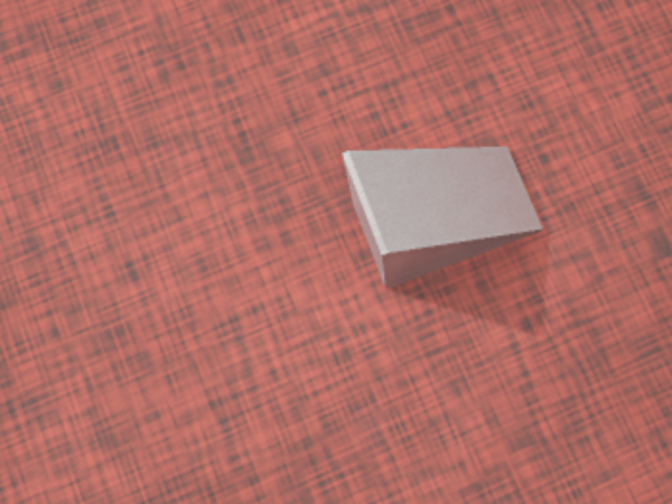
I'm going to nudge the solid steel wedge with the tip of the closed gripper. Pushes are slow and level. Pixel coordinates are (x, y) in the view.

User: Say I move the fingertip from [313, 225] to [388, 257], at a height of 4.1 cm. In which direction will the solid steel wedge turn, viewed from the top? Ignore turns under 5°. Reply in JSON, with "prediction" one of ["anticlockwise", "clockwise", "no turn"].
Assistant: {"prediction": "anticlockwise"}
